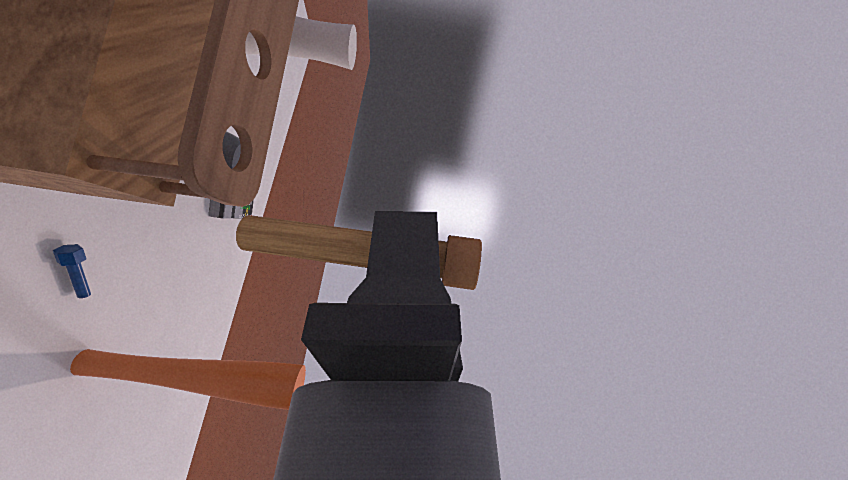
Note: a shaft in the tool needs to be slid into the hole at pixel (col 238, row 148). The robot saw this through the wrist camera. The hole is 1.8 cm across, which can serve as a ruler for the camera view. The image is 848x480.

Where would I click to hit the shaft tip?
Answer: [247, 232]

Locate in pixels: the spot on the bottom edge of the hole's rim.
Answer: [236, 171]

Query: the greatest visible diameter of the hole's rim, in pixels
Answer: 47 px

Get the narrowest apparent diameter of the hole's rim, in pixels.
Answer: 30 px

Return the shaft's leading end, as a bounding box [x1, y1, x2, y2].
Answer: [235, 215, 258, 250]

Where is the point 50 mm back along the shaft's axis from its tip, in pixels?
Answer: [369, 249]

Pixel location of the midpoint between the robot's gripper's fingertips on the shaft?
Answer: [407, 236]

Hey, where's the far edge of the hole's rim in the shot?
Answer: [252, 153]

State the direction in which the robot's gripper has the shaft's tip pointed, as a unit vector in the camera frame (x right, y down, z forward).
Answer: [-0.99, -0.13, 0.07]

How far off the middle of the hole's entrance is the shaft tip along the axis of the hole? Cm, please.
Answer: 0.7 cm

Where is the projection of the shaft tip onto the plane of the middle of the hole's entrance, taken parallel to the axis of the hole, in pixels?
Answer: [231, 230]

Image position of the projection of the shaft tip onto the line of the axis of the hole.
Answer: [254, 150]

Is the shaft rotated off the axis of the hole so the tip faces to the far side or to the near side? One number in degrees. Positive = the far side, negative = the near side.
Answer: 0

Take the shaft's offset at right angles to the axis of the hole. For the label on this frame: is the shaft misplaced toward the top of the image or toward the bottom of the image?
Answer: Bottom

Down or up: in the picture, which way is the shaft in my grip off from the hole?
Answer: down
